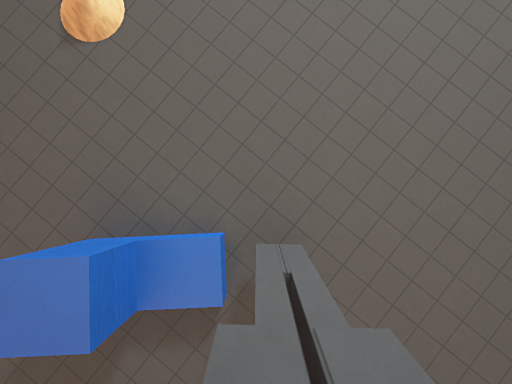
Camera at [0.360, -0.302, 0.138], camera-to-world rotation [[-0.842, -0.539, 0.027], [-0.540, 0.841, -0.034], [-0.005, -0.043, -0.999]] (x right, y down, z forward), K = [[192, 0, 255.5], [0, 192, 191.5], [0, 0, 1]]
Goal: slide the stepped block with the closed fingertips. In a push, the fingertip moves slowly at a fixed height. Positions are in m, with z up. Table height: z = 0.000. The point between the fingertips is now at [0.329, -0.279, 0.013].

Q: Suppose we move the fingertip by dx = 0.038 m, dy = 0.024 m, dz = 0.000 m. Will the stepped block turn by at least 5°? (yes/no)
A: no

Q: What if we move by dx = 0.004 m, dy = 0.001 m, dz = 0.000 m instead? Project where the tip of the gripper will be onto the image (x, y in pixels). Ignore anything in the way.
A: [272, 252]
